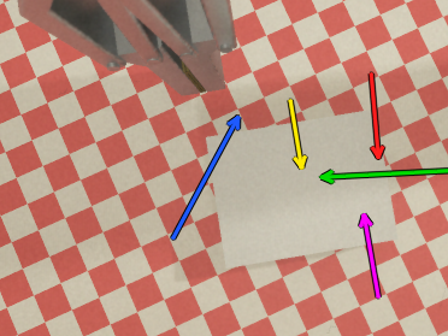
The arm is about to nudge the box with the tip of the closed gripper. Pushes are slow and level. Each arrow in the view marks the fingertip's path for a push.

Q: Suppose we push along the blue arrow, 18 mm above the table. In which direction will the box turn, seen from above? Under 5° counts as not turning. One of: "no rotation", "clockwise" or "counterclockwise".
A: clockwise
